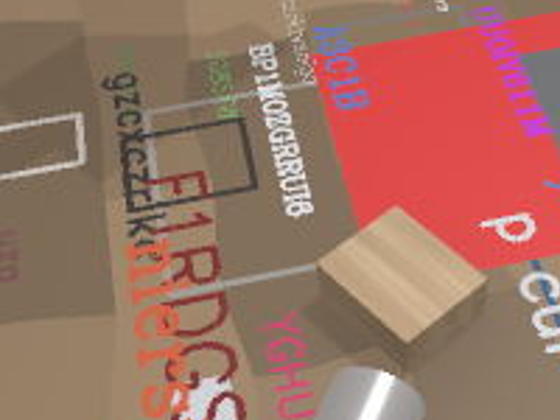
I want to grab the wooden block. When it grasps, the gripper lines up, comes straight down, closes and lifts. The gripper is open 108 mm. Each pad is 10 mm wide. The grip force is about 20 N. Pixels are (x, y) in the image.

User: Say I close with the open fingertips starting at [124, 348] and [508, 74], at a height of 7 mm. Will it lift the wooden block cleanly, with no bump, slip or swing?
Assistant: No.
